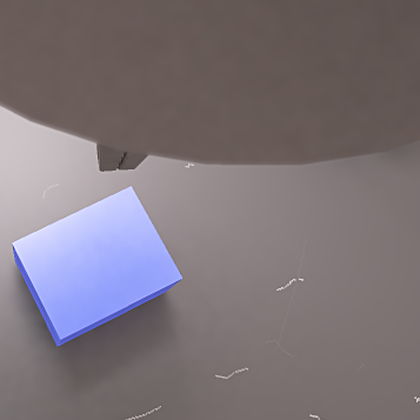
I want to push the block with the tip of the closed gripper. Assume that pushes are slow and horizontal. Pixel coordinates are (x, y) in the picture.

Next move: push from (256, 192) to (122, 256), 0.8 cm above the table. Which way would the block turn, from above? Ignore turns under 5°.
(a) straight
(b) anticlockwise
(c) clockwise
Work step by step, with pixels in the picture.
In the picture, it goes mostly left.
The center of mass is at (93, 268).
The push's line passes through the center of mass.
Pushing left, through the center of mass, slides it with almost no turn.
Answer: a
